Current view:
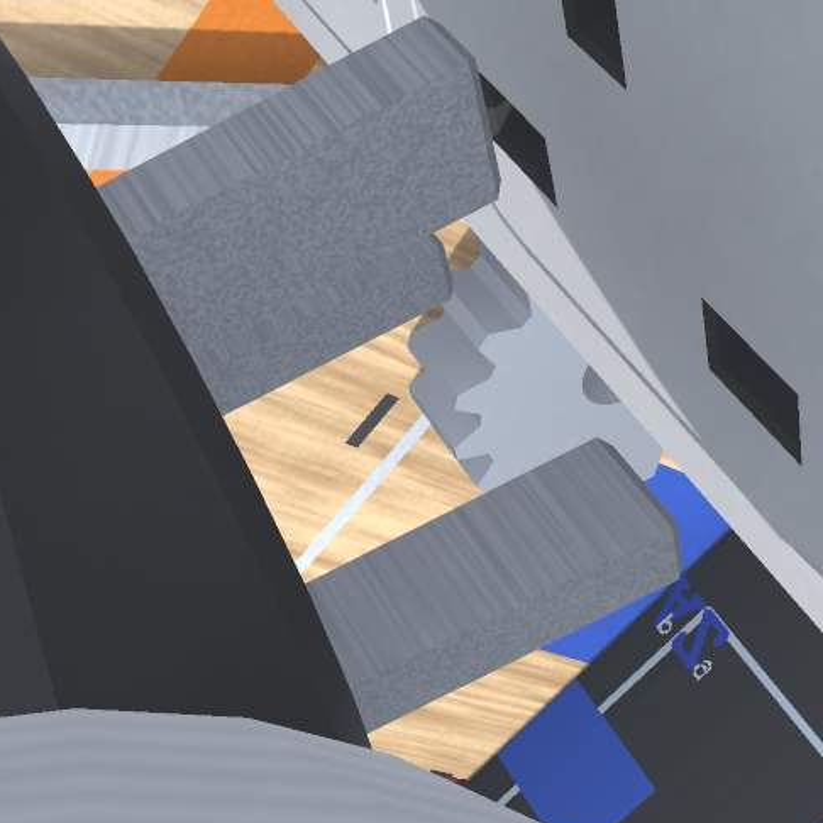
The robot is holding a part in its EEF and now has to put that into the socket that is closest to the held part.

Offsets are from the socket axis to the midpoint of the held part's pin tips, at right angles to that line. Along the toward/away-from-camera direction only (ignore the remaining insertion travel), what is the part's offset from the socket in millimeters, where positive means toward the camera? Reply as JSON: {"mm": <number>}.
{"mm": 2}

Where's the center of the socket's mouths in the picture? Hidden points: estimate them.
(603, 109)

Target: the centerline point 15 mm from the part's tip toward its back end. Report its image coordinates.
(209, 373)

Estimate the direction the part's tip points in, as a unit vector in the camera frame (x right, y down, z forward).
[0.89, -0.46, -0.07]

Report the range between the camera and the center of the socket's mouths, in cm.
9.3 cm

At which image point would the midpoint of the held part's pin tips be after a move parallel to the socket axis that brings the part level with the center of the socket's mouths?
(641, 151)
